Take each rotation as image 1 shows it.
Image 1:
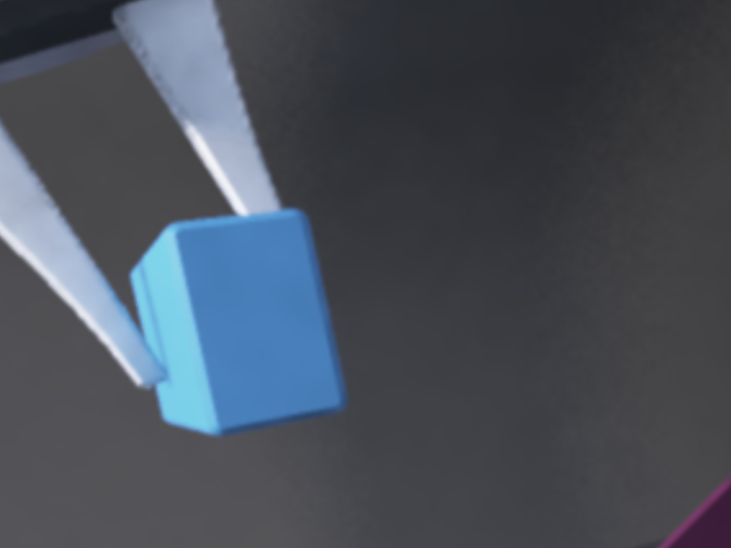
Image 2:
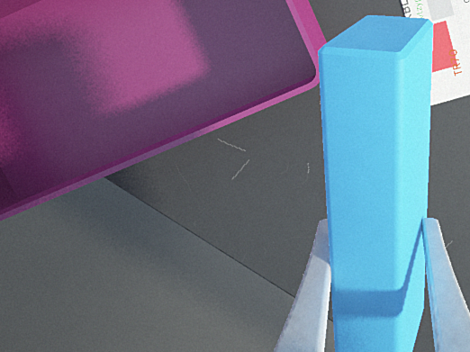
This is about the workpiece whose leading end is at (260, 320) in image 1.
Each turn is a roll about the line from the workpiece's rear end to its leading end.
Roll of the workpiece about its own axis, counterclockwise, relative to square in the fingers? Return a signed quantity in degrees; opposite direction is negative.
-17
